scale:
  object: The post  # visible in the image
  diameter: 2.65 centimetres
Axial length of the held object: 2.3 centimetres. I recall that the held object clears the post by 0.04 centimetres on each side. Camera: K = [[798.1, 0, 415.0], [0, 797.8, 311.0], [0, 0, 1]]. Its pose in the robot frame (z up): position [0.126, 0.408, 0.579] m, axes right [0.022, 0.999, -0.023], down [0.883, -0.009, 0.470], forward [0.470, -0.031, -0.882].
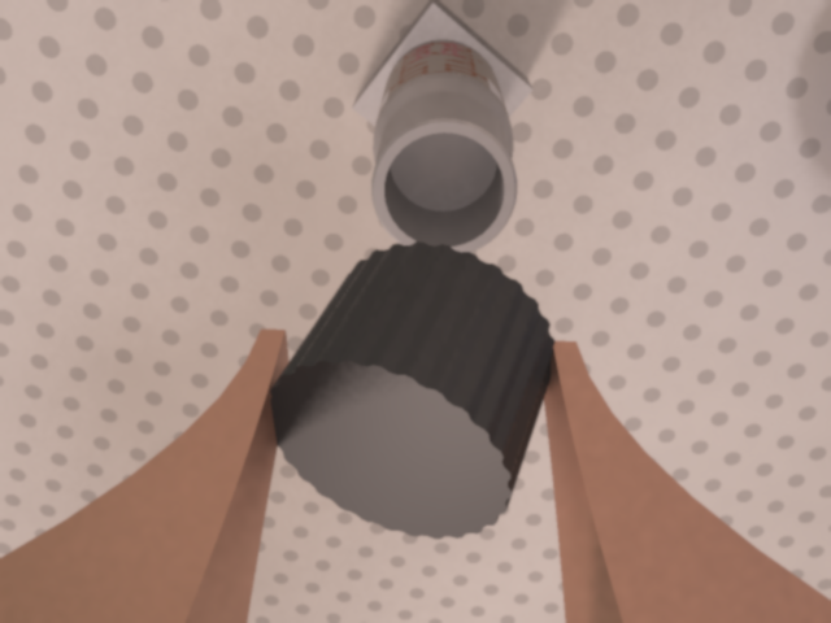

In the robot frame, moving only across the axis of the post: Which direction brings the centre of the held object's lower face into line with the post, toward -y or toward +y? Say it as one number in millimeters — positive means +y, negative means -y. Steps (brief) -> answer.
Move to the right ≈ 0.4 mm, along [-0.01, 1.00, 0.00]
Move away from the viewer ≈ -8.5 mm, along [1.00, 0.01, 0.00]
y: 0.4 × 1.0 + -8.5 × 0.01 = 0.3 mm
=> 0.3
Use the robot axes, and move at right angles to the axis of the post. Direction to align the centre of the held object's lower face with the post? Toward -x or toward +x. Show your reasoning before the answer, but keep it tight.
Move to the right ≈ 0.4 mm, along [-0.01, 1.00, 0.00]
Move away from the viewer ≈ -8.5 mm, along [1.00, 0.01, 0.00]
x: 0.4 × -0.01 + -8.5 × 1.0 = -8.5 mm
=> -x
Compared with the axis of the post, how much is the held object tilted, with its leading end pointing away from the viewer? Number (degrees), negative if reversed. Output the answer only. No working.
-14
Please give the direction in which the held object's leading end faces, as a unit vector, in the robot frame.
[-0.23, 0.33, -0.91]
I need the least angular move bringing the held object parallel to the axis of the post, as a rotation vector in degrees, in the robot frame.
[-20, -14, 0]
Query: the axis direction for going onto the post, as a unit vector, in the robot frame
[0.00, 0.00, -1.00]
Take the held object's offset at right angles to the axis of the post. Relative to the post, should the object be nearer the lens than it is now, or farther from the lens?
Nearer
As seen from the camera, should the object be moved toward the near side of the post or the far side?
near
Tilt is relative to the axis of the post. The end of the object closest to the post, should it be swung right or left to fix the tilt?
It should be swung left.
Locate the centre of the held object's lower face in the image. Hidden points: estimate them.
[444, 334]
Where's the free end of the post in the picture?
[444, 192]
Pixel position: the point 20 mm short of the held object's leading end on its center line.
[393, 438]
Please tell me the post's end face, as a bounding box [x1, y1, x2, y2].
[373, 122, 514, 256]
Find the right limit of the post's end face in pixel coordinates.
[514, 190]
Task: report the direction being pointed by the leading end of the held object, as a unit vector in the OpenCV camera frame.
[0.35, -0.64, 0.69]
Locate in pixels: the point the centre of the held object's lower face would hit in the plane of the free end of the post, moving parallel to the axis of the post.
[442, 235]
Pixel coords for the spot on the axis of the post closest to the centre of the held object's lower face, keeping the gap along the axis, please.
[446, 282]
